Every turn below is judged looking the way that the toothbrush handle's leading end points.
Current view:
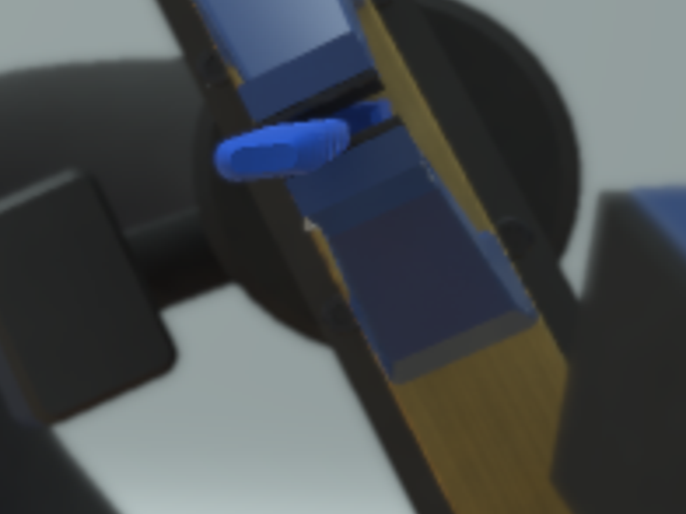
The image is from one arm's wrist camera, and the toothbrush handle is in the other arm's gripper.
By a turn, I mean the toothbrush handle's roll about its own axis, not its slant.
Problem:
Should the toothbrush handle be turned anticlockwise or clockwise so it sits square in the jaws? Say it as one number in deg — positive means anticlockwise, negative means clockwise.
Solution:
-19
